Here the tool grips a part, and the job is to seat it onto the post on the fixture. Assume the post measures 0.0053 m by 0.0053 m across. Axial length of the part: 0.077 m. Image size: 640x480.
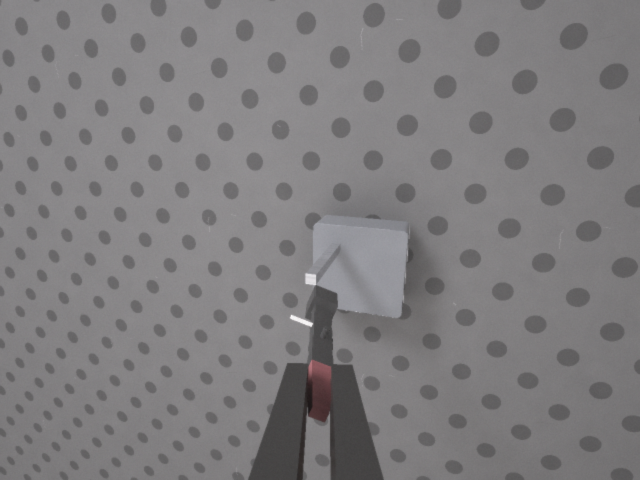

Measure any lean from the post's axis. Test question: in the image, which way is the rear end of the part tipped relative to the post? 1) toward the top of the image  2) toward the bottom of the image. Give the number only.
1
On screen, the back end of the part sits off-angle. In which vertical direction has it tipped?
Up
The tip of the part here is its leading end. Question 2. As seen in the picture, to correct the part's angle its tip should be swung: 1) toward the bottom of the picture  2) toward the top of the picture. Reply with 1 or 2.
2
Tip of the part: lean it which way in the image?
Right
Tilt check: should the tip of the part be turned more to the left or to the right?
right
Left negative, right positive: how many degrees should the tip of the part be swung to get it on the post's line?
15°
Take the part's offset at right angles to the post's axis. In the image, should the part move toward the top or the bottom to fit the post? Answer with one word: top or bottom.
top
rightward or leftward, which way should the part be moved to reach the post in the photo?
leftward
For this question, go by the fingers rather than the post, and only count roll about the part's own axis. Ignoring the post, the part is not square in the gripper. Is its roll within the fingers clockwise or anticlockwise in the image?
Clockwise
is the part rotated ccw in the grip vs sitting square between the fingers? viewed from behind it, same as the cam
no
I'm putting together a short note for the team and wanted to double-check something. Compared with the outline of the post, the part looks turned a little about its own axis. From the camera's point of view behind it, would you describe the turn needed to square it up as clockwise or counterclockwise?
Counterclockwise
